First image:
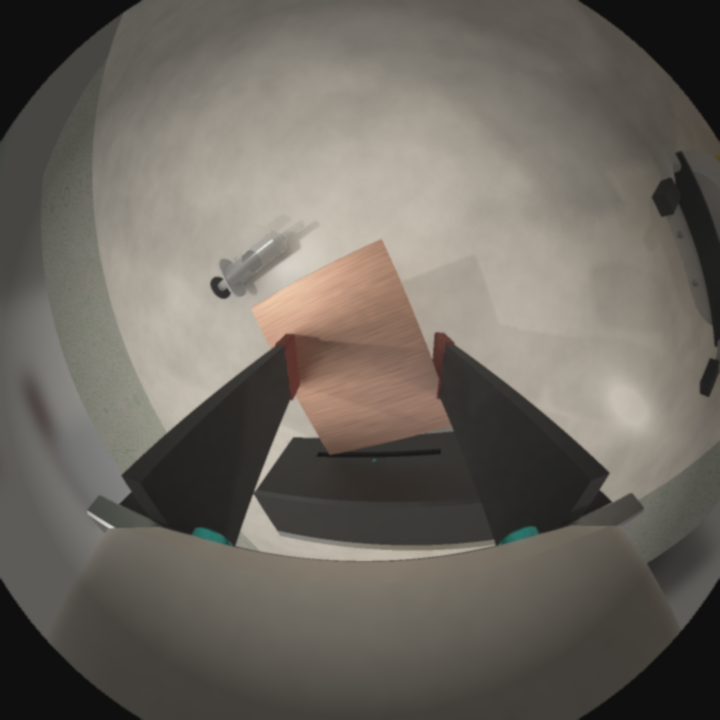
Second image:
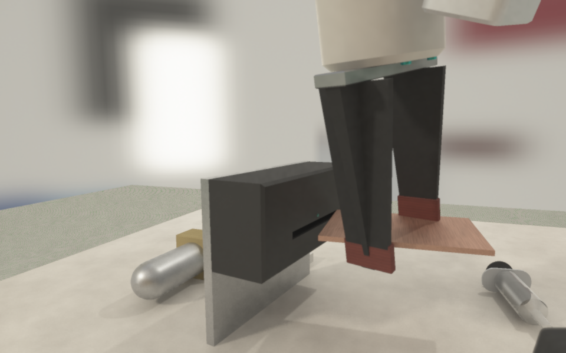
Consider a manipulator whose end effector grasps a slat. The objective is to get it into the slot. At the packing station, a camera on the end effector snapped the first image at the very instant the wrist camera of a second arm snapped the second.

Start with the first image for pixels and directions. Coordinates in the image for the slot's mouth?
(375, 454)

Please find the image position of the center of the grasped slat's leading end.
(387, 440)

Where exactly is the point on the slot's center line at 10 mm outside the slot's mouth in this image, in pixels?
(373, 440)

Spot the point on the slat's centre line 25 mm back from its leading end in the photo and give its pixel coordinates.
(368, 400)

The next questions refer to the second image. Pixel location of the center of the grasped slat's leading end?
(328, 223)

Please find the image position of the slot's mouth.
(317, 222)

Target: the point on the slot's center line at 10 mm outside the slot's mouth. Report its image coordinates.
(331, 224)

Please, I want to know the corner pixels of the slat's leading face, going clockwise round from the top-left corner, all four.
(336, 209), (336, 213), (317, 240), (318, 235)

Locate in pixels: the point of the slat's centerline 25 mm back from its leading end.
(368, 225)

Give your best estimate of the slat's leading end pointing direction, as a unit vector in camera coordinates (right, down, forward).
[-0.96, -0.04, 0.28]

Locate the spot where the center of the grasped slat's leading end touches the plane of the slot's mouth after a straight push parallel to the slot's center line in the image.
(312, 220)

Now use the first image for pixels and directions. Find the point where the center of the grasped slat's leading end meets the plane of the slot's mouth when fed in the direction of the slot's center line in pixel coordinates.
(390, 458)

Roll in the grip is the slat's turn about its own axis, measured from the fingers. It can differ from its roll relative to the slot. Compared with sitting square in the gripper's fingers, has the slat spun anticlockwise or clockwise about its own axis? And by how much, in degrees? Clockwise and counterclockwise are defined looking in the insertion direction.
13 degrees clockwise

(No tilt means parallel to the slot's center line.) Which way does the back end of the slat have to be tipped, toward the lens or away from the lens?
Toward the lens

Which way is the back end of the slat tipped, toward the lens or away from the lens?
Away from the lens

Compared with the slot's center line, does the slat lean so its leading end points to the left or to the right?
Right

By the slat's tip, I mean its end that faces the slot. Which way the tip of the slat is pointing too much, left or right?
It points too much to the right.

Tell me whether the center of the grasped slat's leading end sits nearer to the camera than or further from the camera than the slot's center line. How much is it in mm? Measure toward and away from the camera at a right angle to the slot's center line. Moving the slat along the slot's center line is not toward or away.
5.5 mm nearer

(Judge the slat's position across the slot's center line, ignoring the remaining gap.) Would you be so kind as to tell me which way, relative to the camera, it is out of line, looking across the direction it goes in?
Toward the camera

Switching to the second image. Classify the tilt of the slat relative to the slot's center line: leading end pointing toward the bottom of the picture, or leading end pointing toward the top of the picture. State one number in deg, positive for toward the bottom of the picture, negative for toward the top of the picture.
3

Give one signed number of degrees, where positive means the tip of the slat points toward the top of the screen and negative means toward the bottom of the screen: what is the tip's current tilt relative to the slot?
-3
